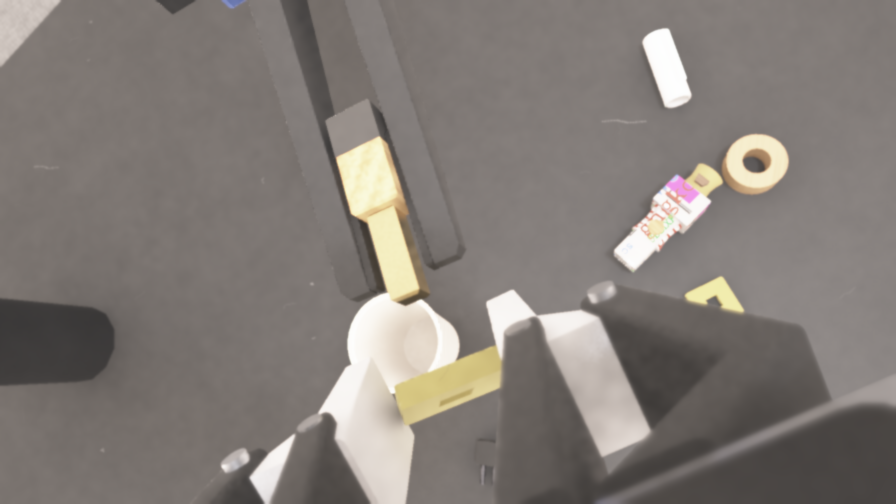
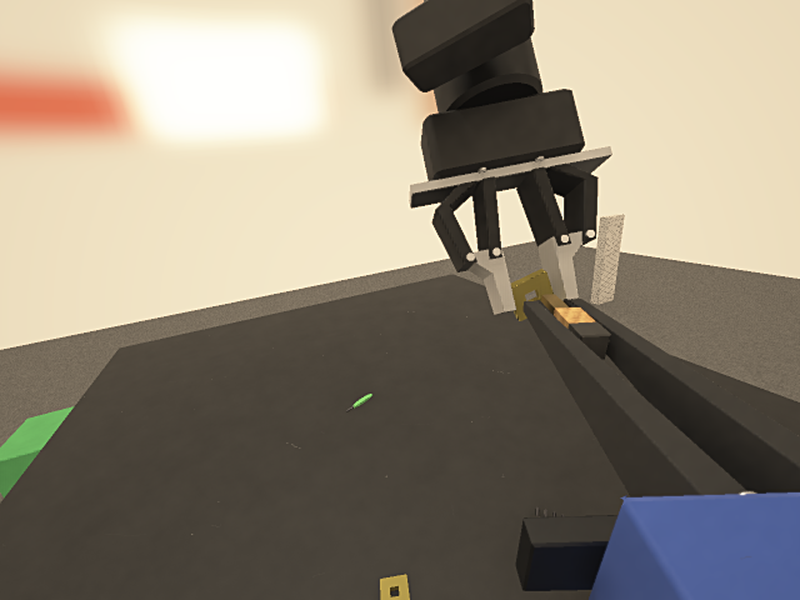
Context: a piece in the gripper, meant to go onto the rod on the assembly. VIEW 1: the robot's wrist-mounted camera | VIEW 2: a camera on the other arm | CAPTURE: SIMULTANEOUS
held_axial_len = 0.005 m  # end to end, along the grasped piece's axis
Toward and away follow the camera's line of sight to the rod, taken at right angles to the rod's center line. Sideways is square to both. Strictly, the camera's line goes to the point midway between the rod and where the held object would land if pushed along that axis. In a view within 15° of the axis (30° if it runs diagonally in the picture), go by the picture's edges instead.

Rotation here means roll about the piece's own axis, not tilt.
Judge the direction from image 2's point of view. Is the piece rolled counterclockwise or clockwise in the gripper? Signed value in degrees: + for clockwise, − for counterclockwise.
-17
